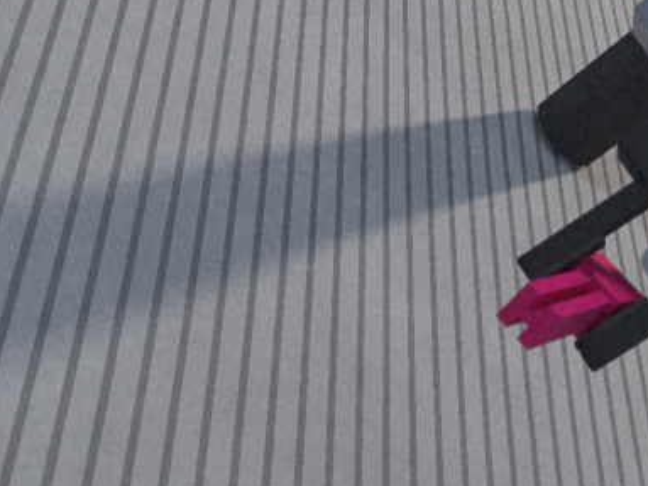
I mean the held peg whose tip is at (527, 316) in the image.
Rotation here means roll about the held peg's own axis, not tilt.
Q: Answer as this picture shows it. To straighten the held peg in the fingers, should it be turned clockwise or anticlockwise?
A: Clockwise

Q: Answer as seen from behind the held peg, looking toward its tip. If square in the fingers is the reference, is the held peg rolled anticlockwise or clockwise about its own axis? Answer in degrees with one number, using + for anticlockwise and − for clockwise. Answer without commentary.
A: -8

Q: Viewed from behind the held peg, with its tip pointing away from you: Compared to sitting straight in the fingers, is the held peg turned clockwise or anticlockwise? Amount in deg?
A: 8° clockwise

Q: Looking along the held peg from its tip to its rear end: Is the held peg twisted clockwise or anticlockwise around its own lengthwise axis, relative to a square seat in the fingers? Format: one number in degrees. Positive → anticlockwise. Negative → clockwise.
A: 8
